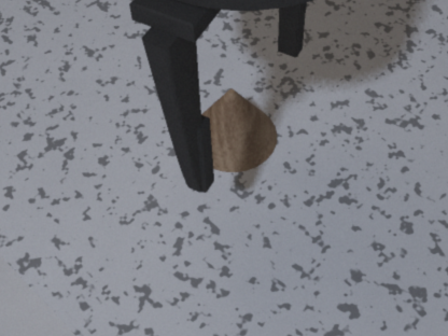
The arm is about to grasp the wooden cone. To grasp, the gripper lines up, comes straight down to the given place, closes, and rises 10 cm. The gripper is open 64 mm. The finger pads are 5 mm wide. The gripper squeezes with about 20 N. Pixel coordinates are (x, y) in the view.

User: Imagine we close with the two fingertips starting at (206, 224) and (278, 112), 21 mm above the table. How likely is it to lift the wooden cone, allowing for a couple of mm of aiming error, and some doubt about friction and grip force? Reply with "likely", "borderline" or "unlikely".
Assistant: unlikely
